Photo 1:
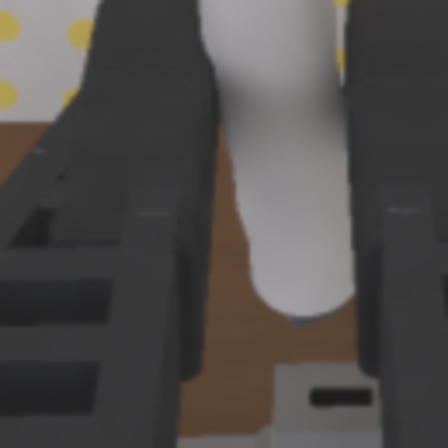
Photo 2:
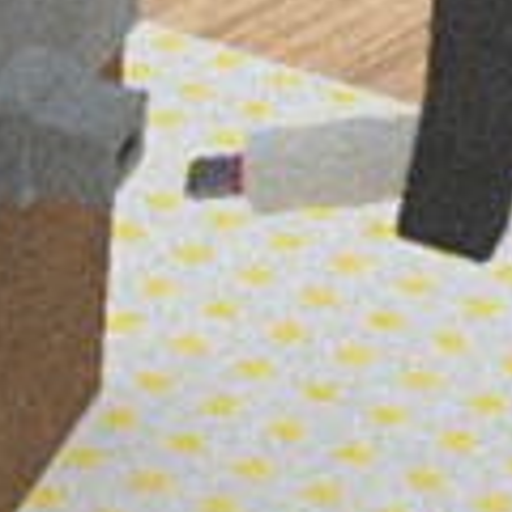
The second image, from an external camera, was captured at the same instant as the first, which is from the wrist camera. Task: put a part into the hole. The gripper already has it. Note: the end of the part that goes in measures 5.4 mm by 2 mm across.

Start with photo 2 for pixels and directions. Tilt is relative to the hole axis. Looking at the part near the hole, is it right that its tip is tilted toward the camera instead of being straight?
No
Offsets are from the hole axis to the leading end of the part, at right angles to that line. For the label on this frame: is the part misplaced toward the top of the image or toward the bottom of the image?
Bottom
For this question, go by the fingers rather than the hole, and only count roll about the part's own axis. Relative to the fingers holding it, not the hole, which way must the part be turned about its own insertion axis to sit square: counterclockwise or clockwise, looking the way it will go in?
Clockwise
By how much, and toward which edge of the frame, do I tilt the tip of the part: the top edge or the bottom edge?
19.1° toward the top edge
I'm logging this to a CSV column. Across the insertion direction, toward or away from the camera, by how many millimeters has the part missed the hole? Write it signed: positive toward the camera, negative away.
-4.1
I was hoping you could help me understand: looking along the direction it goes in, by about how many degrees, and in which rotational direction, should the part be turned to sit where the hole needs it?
20.5° clockwise
